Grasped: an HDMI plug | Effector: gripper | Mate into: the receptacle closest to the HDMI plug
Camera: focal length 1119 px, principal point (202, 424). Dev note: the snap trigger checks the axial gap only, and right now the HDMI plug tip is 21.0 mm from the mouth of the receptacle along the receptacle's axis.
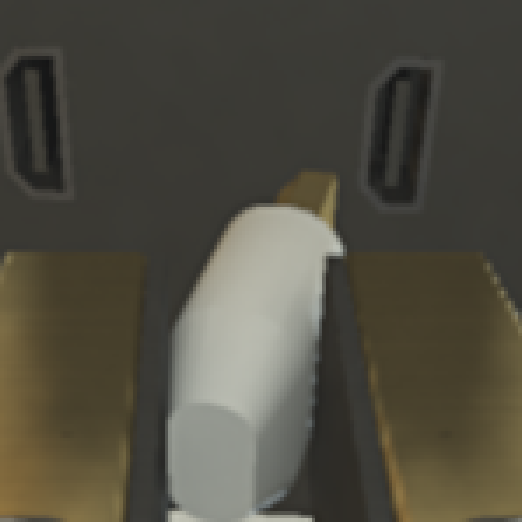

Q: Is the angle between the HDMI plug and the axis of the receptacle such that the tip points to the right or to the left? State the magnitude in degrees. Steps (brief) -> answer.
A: Tip at (305, 244)
20 mm back along its center line: (247, 380)
If it were straight, that would be at (305, 387)
The difference has a component of 56.5 px to the left
At about 13.76 px/mm, that's 56.5 / 13.76 = 4.1 mm
Its rear end leans asin(4.1 / 20) = 12° that way, so its tip points to the right
Answer: 12° right

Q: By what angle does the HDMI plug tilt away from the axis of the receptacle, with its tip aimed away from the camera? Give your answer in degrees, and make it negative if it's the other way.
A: 2
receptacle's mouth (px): (397, 138)
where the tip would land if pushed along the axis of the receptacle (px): (305, 135)
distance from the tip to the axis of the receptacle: 9.2 mm
